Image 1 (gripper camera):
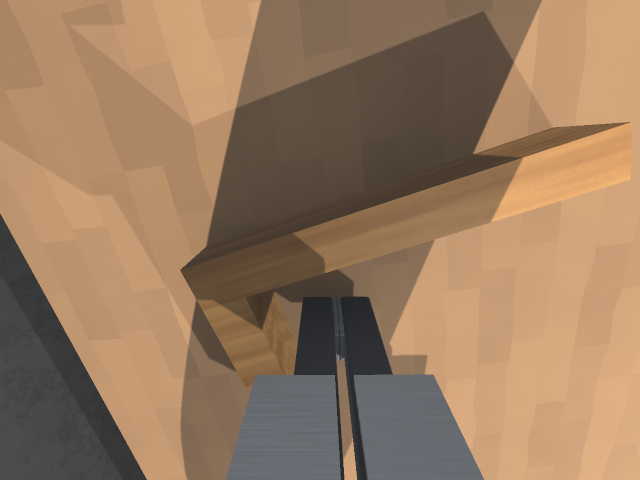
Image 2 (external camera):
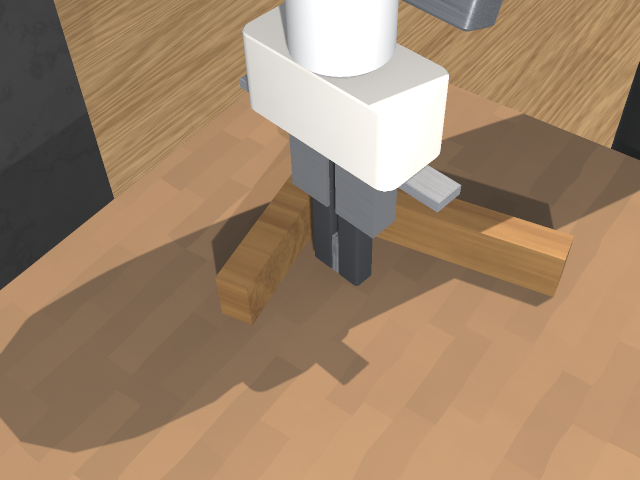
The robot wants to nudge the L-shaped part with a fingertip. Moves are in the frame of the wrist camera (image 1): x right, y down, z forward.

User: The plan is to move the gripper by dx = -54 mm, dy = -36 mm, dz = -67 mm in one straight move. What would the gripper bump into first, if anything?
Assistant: The L-shaped part
